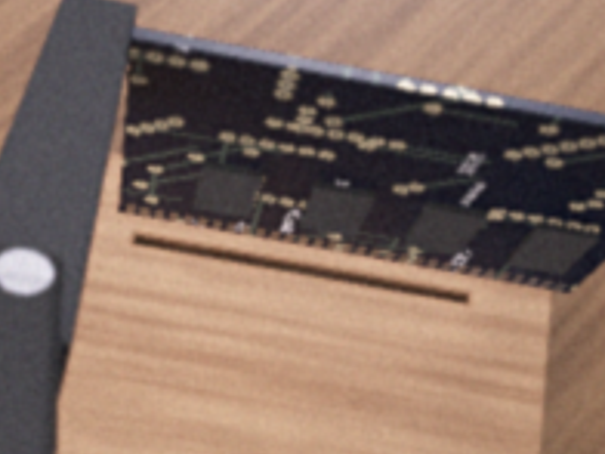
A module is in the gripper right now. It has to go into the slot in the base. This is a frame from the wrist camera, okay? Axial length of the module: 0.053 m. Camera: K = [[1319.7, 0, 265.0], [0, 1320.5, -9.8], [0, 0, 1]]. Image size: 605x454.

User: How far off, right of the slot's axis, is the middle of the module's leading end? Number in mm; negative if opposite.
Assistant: -4.2
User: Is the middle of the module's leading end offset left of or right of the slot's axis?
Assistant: left
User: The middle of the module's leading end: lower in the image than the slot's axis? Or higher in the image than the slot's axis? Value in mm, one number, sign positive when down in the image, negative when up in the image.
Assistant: 8.8
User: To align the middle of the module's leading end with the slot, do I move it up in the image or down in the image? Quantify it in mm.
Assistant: up, 8.8 mm
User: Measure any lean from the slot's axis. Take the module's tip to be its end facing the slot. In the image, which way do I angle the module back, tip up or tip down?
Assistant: Tip up
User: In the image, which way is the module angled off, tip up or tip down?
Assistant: Tip down
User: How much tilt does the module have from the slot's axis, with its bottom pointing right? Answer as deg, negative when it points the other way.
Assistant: 0.2
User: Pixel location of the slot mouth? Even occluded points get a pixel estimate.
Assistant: (303,268)
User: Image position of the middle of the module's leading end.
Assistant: (345,248)
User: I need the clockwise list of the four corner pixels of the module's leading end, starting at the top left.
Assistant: (127,203), (561,281), (561,292), (125,214)
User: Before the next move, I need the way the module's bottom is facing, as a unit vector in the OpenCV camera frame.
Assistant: [-0.12, 0.48, 0.87]
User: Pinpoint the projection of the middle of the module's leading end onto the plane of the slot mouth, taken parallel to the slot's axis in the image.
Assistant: (281,316)
